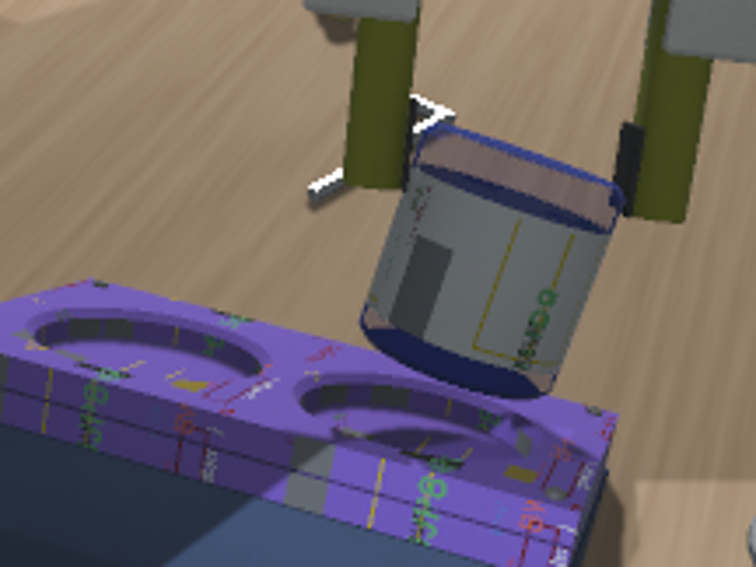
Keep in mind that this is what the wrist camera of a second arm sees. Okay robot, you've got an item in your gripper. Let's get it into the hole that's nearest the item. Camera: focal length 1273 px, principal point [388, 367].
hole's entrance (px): [418, 412]
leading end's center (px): [452, 362]
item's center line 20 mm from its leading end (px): [484, 275]
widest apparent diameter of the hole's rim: 238 px
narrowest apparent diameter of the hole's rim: 66 px
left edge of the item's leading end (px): [365, 331]
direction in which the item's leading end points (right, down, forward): [-0.32, 0.92, 0.24]
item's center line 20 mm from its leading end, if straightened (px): [471, 272]
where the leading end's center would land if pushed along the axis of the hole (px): [442, 410]
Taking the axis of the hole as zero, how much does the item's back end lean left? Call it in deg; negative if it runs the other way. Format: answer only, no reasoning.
-8
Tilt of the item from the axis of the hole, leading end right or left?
left
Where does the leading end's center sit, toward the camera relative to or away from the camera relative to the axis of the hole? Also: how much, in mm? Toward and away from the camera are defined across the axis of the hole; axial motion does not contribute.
Can't tell exactly from this view: somewhere between 2.0 mm away and 14.0 mm away. I'd look again from closer, or from another side.
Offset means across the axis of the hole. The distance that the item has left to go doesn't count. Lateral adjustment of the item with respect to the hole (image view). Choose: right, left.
Left
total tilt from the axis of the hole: 8 degrees
